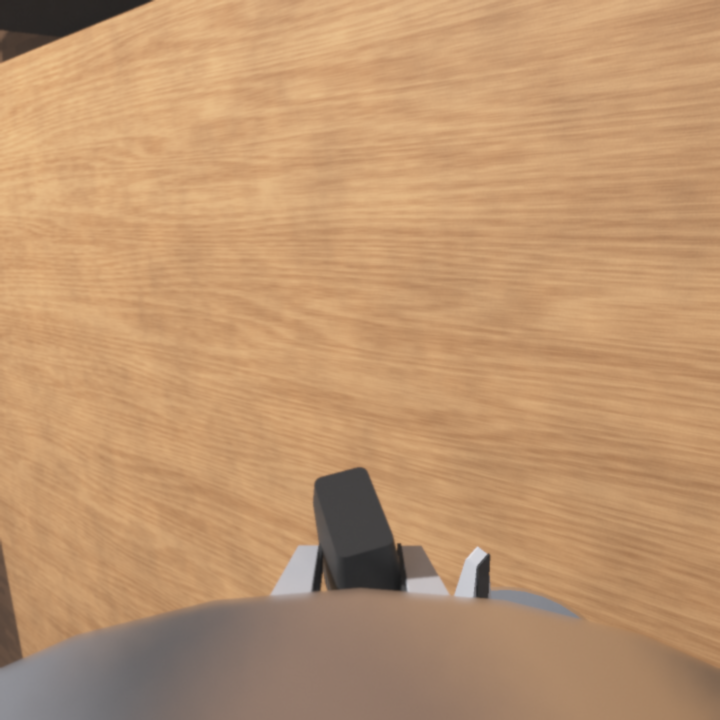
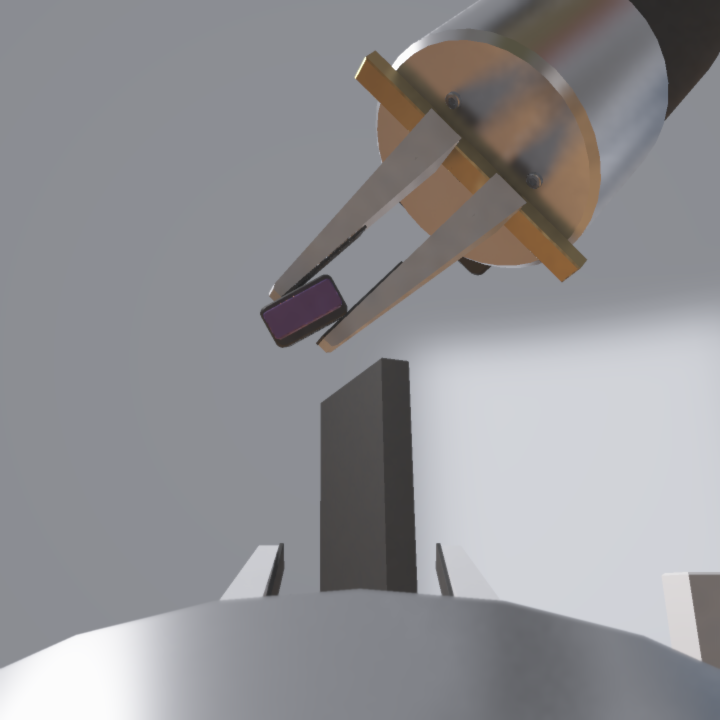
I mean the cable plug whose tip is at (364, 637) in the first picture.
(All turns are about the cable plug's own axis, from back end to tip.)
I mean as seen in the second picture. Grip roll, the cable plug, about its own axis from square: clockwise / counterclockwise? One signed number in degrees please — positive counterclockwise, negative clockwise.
-17
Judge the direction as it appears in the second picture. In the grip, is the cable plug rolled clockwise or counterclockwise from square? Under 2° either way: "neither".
clockwise
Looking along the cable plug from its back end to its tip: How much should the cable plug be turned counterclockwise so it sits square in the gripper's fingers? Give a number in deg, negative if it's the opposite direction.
-17
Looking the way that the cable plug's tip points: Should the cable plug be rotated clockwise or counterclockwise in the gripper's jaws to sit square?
clockwise
